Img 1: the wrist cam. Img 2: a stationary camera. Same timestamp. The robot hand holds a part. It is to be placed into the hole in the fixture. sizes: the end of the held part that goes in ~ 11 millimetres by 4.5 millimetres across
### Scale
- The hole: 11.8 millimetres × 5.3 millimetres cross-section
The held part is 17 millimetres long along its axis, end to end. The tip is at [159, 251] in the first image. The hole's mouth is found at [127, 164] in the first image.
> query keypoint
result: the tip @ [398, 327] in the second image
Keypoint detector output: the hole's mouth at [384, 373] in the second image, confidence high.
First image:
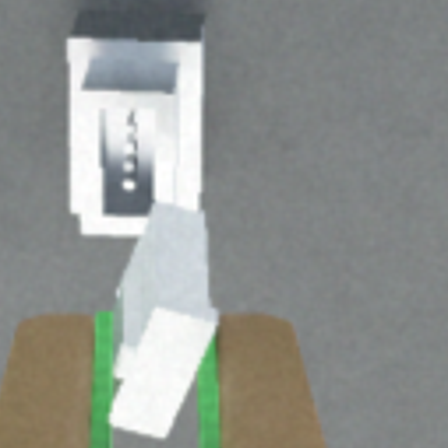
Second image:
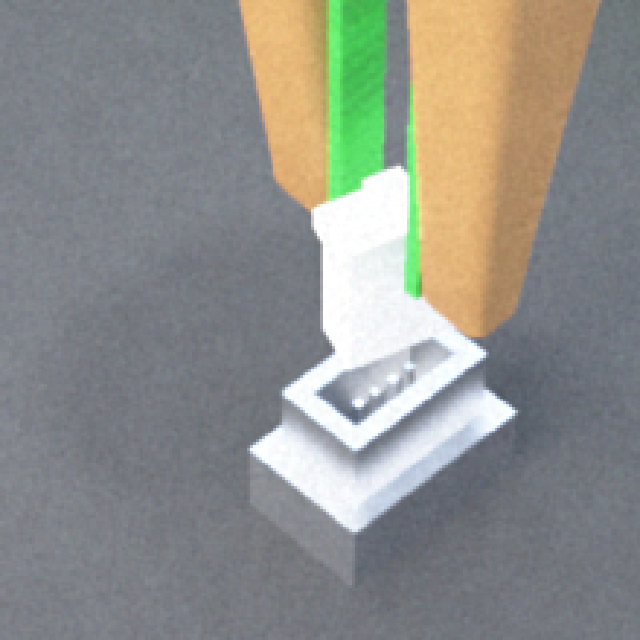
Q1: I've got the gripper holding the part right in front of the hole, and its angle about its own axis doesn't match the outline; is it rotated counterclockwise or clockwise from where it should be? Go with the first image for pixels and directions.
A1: It's rotated 19° clockwise from where it should be.
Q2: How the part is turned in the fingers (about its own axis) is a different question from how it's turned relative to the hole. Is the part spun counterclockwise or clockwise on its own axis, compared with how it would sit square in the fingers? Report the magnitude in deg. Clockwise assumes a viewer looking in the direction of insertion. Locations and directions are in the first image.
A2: 19° clockwise
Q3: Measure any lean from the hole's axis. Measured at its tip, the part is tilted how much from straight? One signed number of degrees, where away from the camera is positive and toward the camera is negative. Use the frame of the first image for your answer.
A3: -4°
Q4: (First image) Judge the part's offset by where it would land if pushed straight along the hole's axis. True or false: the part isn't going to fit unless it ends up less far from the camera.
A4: True
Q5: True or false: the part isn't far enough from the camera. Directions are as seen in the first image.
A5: False
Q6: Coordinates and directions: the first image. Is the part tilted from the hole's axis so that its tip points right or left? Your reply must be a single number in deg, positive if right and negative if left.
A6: -6
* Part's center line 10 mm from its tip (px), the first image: [160, 322]
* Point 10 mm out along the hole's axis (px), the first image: [115, 216]
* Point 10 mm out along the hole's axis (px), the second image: [386, 293]
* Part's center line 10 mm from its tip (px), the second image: [400, 254]
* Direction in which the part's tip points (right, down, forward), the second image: [0.13, 0.53, 0.84]
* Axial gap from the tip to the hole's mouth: 11 mm
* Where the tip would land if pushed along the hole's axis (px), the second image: [395, 416]
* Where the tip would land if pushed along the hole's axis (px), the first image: [169, 191]
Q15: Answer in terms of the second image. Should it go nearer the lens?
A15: No
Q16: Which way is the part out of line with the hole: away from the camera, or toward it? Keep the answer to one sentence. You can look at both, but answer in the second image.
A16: It is out of line toward the camera.
